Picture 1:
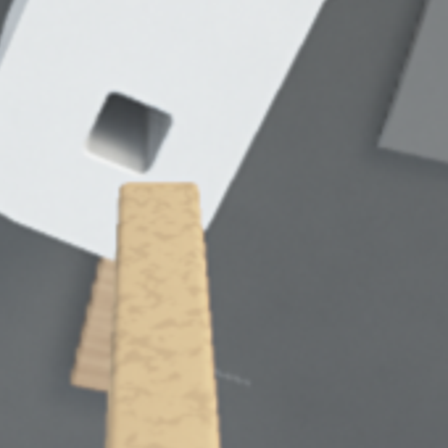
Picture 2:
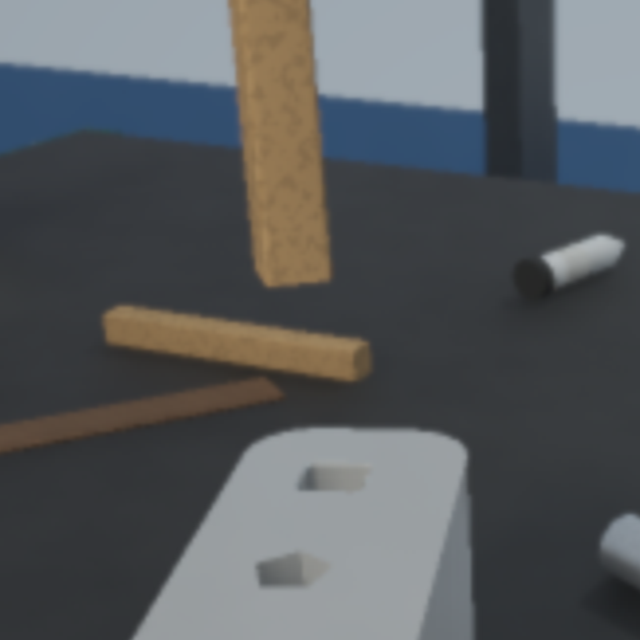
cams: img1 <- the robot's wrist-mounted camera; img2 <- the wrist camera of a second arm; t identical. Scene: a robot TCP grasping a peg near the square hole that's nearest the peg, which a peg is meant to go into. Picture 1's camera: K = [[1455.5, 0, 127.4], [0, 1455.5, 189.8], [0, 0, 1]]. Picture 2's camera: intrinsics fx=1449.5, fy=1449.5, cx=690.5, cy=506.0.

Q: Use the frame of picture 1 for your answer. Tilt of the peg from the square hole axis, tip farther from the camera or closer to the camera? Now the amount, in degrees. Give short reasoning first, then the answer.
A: Tip at (159, 218)
30 mm back along its center line: (160, 348)
If it were straight, that would be at (160, 348)
The difference has a component of 0.0 px farther from the camera
At about 8.86 px/mm, that's 0.0 / 8.86 = 0.0 mm
Its tail end leans asin(0.0 / 30) = 0° that way
Answer: 0 deg
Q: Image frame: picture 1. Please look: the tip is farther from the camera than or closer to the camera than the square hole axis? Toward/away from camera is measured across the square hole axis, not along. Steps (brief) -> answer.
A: Picture 1: tip at (159, 218), square hole at (128, 134)
Picture 2: tip at (293, 273), square hole at (334, 476)
Let g be the gap along the axis, d the offset away from picture 1's camera, and s the offset to the right in picture 1
s ≈ 4.0 mm
In picture 1 it looks 9.8 mm out along the axis: 0.37 g + 0.93 d - 0.02 s = 9.8
In picture 2 it looks 29.9 mm out along the axis: 0.91 g + 0.42 d - 0.08 s = 29.9
Solving: g = 34.7 mm, d = -3.2 mm
Answer: closer
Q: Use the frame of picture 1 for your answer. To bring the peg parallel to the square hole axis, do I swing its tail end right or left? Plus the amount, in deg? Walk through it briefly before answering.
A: Tip at (159, 218)
30 mm back along its center line: (160, 348)
If it were straight, that would be at (160, 348)
The difference has a component of 0.0 px right
At about 10.19 px/mm, that's 0.0 / 10.19 = 0.0 mm
Its tail end leans asin(0.0 / 30) = 0° that way
Answer: 0 deg
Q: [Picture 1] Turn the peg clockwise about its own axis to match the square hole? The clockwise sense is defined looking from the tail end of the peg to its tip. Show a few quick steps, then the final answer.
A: Across its tip, its midline runs from (118, 219) to (199, 218)
Matched to the square hole, that would run from (122, 203) to (195, 233)
So it's rolled about 25° counterclockwise
Answer: yes
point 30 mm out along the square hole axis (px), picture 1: (125, 226)
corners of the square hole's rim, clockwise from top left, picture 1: (109, 89), (176, 117), (146, 177), (81, 151)
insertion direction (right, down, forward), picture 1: [0.01, -0.41, 0.91]
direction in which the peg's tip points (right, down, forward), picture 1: [0.01, -0.41, 0.91]
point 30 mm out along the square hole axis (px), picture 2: (319, 296)
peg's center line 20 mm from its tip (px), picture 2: (281, 135)
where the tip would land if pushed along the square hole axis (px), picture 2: (312, 488)
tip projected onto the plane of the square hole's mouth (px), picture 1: (157, 112)
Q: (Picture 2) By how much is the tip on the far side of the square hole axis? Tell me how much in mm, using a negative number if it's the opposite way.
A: -4.0
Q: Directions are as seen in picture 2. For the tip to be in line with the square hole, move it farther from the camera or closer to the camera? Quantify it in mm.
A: 4.0 mm farther
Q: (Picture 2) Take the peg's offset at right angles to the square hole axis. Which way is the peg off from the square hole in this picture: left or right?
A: left
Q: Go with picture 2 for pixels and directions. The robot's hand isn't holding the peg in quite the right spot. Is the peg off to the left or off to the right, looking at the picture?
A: It's off to the left.
